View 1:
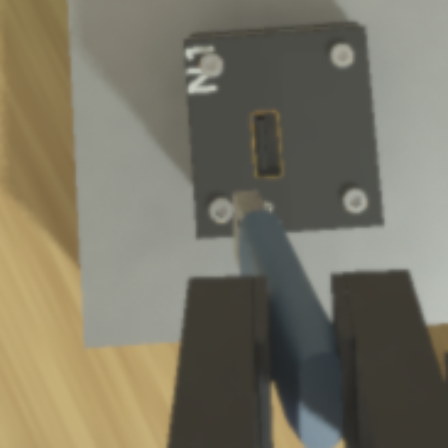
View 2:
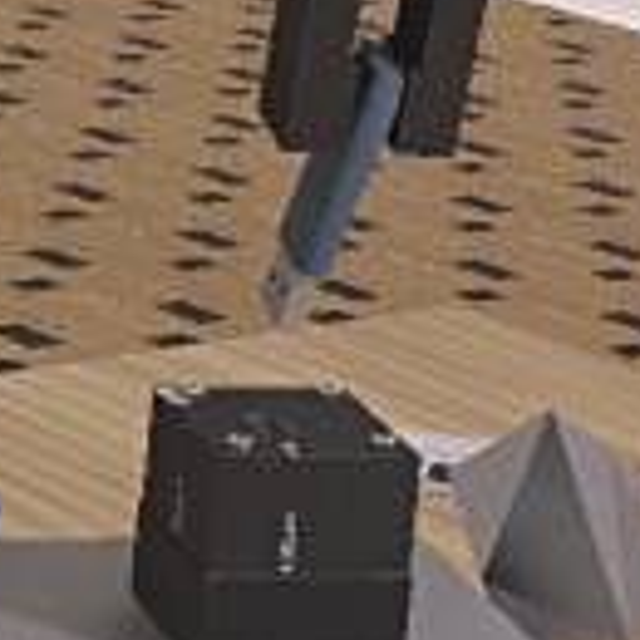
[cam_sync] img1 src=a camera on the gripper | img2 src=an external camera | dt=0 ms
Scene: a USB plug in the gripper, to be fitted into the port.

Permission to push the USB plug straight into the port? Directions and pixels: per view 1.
Not yet. Swing the USB plug's rear end 11.9° to the left and 12.7° toward the top of the picture, pivoting on its tip. Shift the USB plug 4 mm to the right and 10 mm toward the top of the picture. Then push it straight in.
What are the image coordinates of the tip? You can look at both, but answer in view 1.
(245, 223)
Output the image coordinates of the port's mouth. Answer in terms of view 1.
(266, 144)
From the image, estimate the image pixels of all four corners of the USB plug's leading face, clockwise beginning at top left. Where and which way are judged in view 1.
(232, 191), (257, 189), (259, 254), (234, 257)
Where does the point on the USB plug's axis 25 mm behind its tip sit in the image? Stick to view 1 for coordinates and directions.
(276, 295)
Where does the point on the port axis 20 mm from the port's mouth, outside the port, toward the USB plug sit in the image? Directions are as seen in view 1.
(266, 160)
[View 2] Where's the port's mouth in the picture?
(271, 424)
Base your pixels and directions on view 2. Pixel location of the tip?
(278, 314)
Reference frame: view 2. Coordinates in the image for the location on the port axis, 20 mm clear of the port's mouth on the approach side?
(282, 316)
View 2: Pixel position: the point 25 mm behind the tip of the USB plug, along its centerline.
(328, 190)
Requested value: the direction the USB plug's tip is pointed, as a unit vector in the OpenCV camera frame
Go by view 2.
[-0.32, 0.88, 0.35]
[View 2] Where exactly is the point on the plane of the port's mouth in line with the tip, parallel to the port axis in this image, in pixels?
(265, 442)
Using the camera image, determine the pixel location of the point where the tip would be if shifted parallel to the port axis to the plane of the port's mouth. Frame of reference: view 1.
(248, 197)
